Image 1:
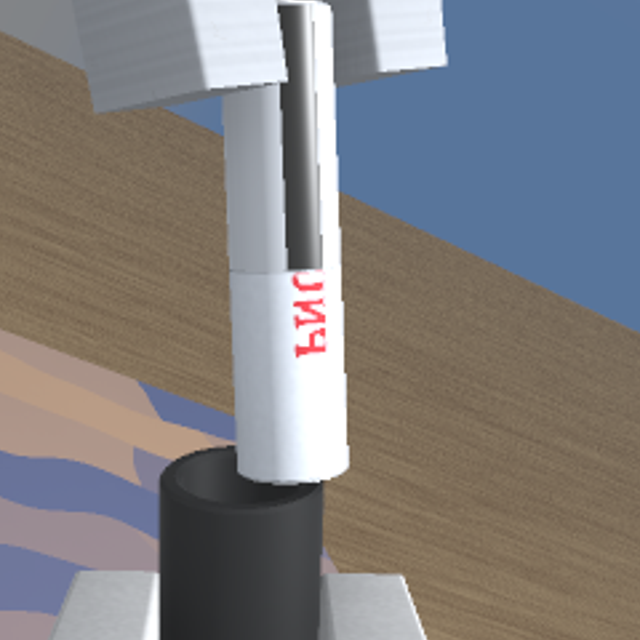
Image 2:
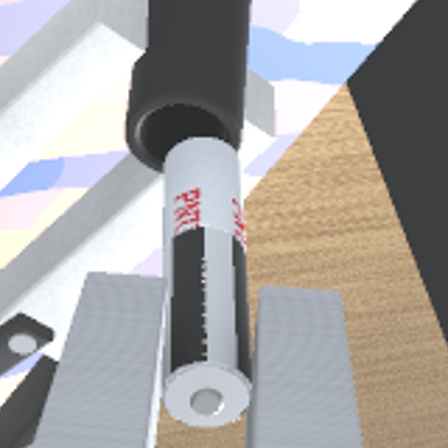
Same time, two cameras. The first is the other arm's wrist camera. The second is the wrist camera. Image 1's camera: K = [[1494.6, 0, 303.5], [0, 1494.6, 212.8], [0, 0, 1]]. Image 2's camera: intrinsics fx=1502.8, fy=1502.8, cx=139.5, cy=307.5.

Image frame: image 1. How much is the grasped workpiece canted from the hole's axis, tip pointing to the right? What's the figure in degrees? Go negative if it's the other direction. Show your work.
Tip at [292, 471]
30 mm back along its center line: [280, 155]
If it were straight, that would be at [302, 161]
The difference has a component of 20.8 px to the left
At about 10.88 px/mm, that's 20.8 / 10.88 = 1.9 mm
Its rear end leans asin(1.9 / 30) = 4° that way, so its tip points to the right
Final answer: 4
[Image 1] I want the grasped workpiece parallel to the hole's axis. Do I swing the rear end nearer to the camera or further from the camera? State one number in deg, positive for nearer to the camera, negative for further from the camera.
11
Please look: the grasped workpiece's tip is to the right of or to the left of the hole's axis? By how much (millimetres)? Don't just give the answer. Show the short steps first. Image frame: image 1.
Tip at [292, 471], hole at [242, 475]
Gap along the axis ≈ 1.1 mm
Pushed straight in, it lands at [292, 482]
Its miss has a component of 50.7 px to the right
Scale that way ≈ 10.49 px/mm
Offset = 50.7 / 10.49 = 4.8 mm
Final answer: 4.8 mm right
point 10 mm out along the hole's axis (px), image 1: [244, 376]
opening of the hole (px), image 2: [182, 138]
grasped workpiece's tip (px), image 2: [202, 166]
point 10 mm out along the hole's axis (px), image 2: [177, 193]
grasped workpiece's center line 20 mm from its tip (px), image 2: [204, 261]
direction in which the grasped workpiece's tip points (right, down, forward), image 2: [0.02, -0.66, 0.75]
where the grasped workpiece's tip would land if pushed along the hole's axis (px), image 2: [203, 161]
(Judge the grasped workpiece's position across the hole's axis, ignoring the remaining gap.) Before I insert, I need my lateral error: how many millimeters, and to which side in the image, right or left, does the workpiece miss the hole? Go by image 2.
3.0 mm, right
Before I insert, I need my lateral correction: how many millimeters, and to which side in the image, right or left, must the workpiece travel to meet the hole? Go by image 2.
3.0 mm, left
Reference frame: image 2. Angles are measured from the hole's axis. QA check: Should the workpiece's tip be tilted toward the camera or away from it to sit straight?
The tip should be tilted 11° toward the camera.
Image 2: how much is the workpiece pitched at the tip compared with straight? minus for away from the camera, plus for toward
-11°
